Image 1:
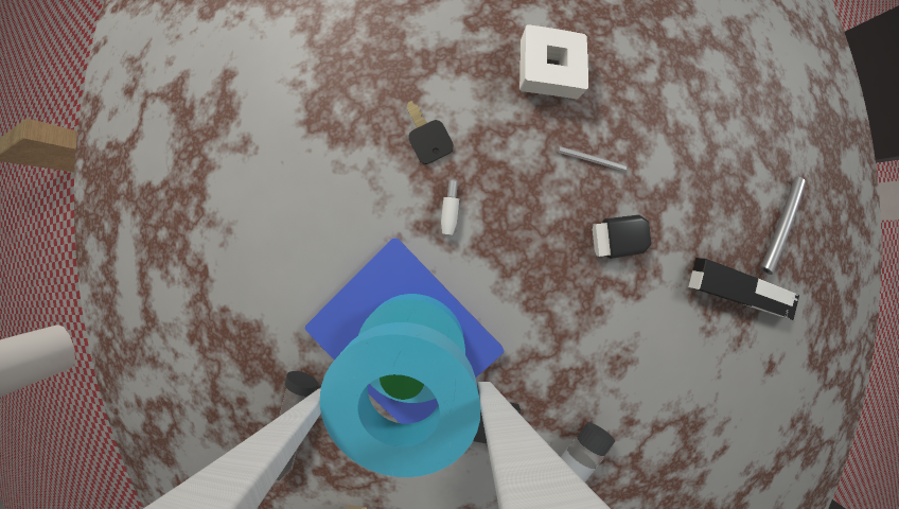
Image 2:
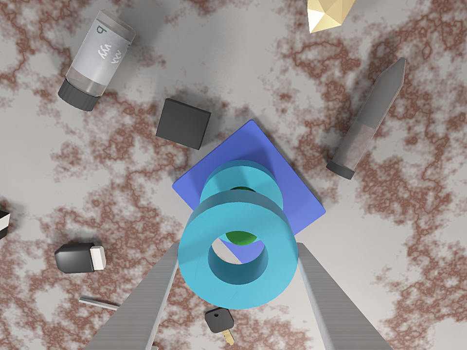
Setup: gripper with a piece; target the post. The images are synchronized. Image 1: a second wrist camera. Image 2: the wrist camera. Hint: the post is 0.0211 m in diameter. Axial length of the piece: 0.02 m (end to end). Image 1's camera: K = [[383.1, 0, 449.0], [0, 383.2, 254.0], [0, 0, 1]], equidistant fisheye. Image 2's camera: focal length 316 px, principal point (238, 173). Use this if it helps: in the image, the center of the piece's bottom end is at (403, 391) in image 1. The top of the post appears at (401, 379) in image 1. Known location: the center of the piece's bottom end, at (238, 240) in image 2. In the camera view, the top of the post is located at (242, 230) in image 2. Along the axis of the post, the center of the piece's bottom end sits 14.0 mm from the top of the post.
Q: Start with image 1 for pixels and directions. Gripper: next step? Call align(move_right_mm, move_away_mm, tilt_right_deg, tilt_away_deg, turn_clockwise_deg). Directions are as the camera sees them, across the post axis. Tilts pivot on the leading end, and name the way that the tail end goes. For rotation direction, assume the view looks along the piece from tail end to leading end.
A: align(-2.5, 0.3, 0, 0, 0)
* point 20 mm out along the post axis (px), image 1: (396, 396)
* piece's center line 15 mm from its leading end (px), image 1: (399, 406)
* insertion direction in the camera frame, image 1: [0.00, -0.05, 1.00]
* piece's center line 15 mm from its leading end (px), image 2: (238, 253)
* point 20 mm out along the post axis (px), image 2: (242, 246)
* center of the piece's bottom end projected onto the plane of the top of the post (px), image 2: (238, 229)
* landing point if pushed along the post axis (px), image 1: (407, 380)

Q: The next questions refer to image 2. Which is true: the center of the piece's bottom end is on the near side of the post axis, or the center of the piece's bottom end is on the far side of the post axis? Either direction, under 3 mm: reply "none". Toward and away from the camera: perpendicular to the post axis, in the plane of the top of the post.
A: none
